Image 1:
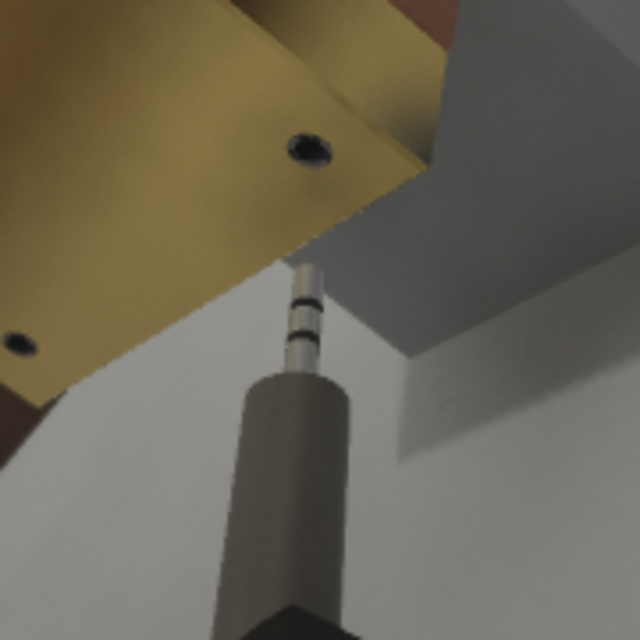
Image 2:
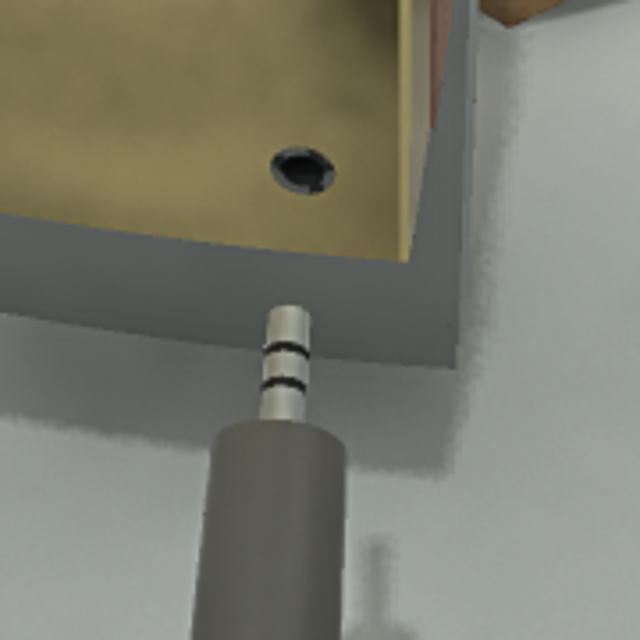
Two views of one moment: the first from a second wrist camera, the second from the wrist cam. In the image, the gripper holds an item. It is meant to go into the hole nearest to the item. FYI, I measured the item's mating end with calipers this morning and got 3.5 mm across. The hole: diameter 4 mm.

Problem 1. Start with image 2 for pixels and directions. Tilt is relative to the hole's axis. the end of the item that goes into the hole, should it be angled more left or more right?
right
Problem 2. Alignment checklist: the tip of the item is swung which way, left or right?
left
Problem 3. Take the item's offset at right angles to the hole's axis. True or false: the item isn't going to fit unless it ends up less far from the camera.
True
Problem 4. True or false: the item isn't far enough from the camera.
False
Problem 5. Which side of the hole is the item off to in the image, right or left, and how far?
Right, 1.9 mm
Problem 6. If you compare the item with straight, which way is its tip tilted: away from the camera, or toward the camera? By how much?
Toward the camera, 4 degrees
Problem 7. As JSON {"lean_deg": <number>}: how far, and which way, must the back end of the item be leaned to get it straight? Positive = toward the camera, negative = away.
{"lean_deg": 4}
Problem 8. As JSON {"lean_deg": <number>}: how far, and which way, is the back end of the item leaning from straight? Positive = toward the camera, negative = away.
{"lean_deg": -4}
